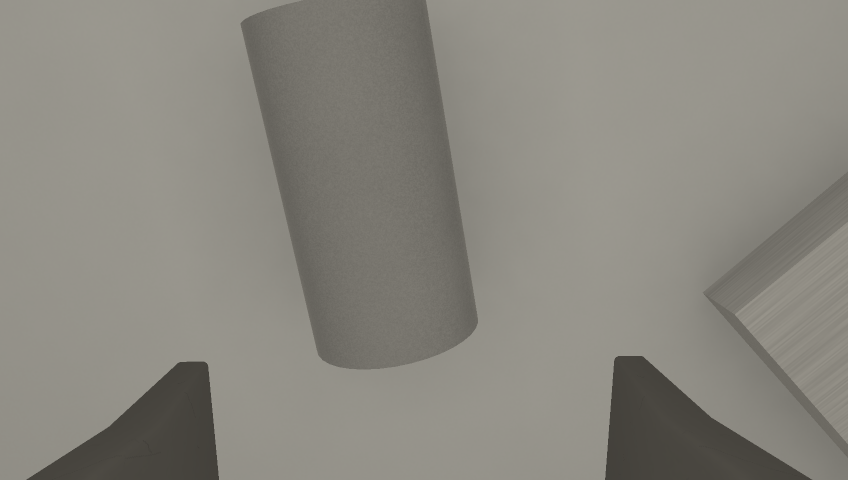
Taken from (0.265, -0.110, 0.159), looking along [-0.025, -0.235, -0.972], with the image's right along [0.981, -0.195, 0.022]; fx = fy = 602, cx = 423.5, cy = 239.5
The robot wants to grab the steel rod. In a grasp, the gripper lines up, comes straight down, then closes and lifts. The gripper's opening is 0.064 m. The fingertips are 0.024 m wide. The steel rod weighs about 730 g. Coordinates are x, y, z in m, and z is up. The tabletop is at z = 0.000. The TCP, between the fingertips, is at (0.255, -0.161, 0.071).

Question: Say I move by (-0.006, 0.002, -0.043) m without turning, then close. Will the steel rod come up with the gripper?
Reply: No

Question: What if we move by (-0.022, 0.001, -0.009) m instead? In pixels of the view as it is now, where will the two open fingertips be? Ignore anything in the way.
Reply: (110, 423) and (473, 417)
